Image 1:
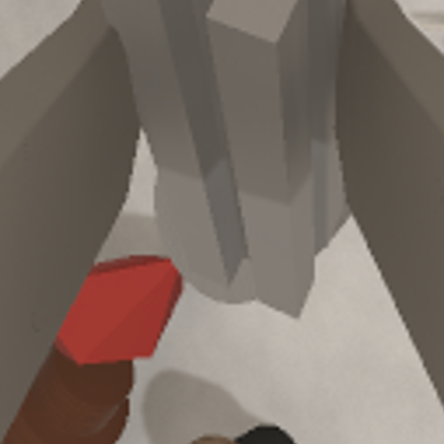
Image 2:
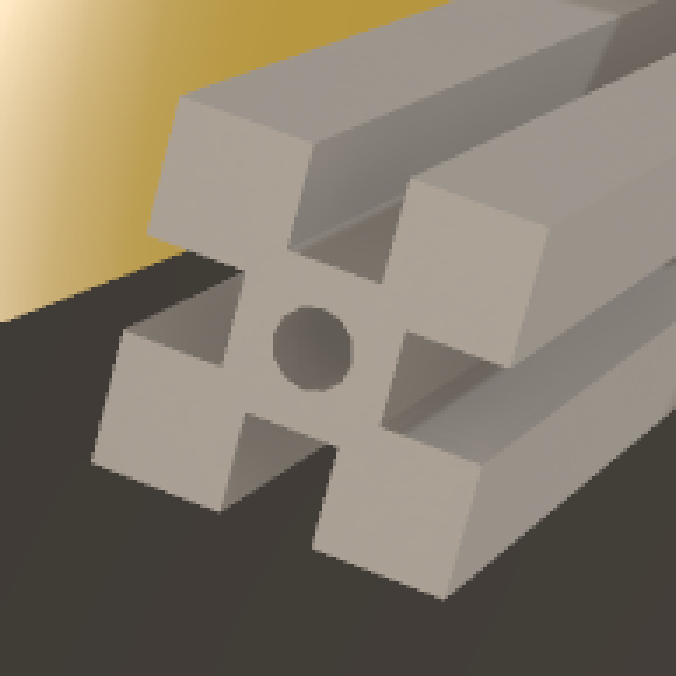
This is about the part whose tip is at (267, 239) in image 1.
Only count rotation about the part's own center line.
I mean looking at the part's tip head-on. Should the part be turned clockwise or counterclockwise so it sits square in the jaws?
Clockwise
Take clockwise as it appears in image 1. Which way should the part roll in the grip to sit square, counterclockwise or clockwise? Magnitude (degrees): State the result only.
Counterclockwise, 23°
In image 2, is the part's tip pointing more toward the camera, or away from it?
Toward
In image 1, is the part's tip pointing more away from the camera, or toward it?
Away
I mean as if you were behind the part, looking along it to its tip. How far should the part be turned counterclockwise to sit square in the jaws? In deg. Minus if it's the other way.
+23
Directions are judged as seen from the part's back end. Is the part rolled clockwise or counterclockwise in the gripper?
Clockwise
